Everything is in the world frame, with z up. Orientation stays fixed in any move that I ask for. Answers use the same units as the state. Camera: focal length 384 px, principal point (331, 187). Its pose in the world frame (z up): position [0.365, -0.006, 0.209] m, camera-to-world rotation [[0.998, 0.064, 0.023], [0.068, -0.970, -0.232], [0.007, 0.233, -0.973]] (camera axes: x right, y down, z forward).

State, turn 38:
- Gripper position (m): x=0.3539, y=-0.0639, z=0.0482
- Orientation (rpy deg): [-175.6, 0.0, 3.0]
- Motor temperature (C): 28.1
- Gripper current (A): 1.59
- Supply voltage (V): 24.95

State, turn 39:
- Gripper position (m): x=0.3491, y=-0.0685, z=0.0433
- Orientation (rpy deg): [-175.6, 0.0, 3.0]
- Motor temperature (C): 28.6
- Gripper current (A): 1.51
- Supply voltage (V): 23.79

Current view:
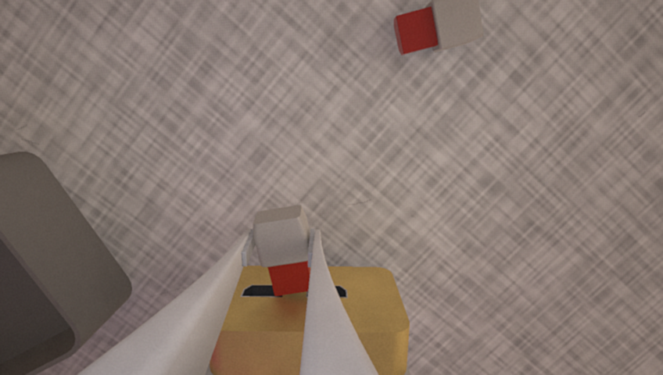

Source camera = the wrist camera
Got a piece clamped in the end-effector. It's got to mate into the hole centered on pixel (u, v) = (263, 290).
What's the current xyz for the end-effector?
x=0.3491, y=-0.0685, z=0.0433
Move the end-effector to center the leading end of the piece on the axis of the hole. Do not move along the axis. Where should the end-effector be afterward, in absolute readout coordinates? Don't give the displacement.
x=0.3341, y=-0.0693, z=0.0428
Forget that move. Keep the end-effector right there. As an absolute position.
x=0.3491, y=-0.0685, z=0.0433
